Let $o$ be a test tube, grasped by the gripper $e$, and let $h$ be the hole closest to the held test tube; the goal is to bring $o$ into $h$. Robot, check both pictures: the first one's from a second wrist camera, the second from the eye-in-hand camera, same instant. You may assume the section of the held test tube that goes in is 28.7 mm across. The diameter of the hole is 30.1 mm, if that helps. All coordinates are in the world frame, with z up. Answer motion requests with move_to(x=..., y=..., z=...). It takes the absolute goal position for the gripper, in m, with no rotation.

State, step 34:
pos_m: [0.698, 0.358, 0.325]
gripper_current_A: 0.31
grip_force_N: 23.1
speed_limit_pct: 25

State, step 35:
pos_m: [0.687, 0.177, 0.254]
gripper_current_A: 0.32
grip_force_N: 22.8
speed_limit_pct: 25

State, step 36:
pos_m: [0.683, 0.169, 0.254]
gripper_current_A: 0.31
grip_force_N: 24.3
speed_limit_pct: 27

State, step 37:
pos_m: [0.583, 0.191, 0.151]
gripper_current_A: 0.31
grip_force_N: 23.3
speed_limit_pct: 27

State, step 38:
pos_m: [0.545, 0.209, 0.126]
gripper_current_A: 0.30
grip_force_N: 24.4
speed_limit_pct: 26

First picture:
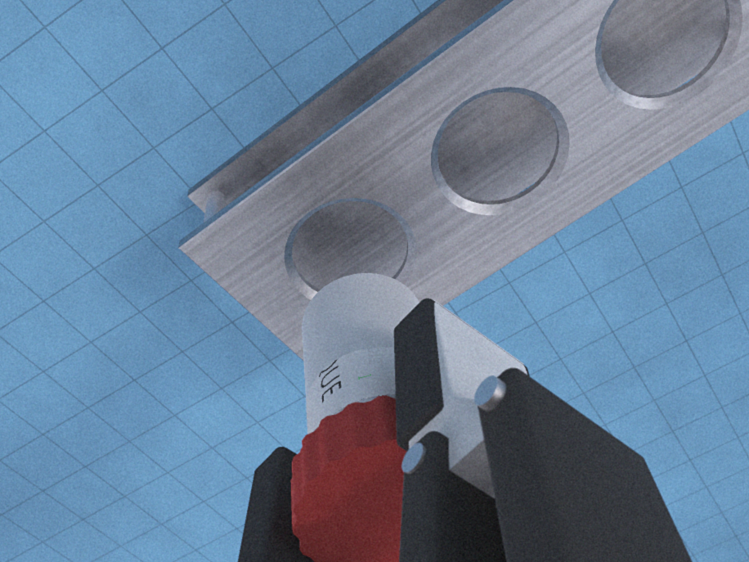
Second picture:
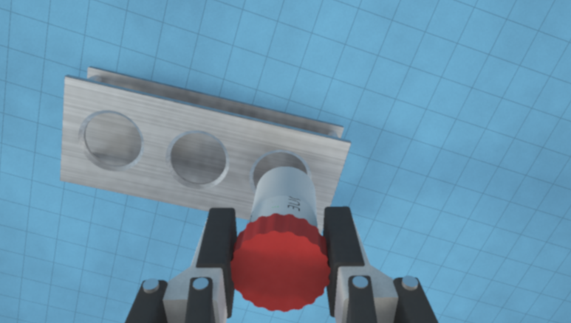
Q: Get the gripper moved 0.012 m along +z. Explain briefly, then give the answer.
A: Now at [0.545, 0.209, 0.126]
Move by [0.000, 0.000, 0.012]
x: 0.545 + 0.000 = 0.545
y: 0.209 + 0.000 = 0.209
z: 0.126 + 0.012 = 0.138
Final answer: move_to(x=0.545, y=0.209, z=0.138)
